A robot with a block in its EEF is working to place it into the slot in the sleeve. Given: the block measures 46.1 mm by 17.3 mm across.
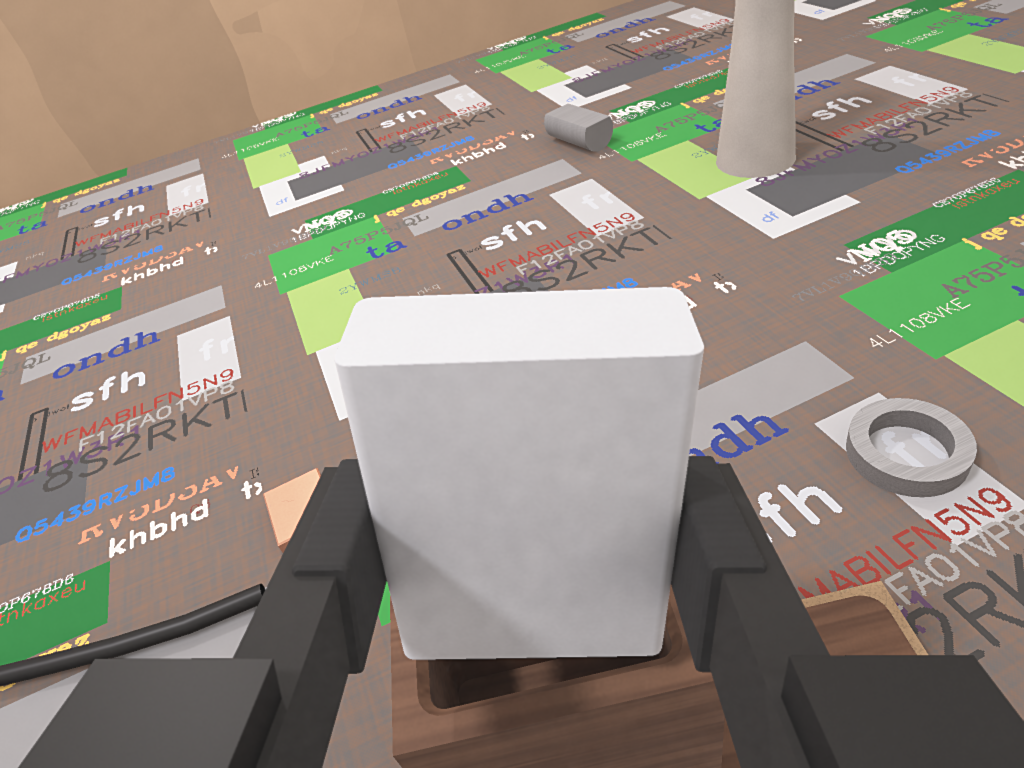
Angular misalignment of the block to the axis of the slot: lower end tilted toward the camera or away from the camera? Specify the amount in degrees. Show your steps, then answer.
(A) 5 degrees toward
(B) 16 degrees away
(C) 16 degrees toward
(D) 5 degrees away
If it were straight, the block would be seen about 30° from end-on
It's seen about 35° from end-on
Its upper end leans 35 - 30 = 5° away from the camera, so its lower end points toward the camera
So: A
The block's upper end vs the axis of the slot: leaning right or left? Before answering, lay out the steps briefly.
Lower end at (531, 615)
50 mm back along its center line: (521, 403)
If it were straight, that would be at (473, 433)
The difference has a component of 55.4 px right
At about 7.1 px/mm, that's 55.4 / 7.1 = 7.8 mm
Its upper end leans asin(7.8 / 50) = 9° that way, so its lower end points left
So: Right
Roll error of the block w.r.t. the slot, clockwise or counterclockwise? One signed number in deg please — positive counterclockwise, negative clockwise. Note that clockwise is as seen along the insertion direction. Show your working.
Across its lower end, its midline runs from (408, 618) to (656, 613)
Matched to the slot, that would run from (407, 634) to (651, 597)
So it's rolled about 9° clockwise
So: -9
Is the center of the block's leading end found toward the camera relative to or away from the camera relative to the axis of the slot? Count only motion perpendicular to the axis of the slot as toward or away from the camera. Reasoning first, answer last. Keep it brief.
Lower end at (531, 615), slot at (542, 632)
Gap along the axis ≈ 9.9 mm
Pushed straight in, it lands at (539, 641)
Its miss has a component of 6.8 px toward the camera
Scale that way ≈ 4.76 px/mm
Offset = 6.8 / 4.76 = 1.4 mm
So: Toward
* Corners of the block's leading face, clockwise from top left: (414, 580), (649, 575), (664, 655), (402, 660)
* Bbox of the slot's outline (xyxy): [423, 565, 676, 708]
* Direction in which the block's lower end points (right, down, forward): [0.05, 0.81, 0.59]
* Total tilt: 10 degrees
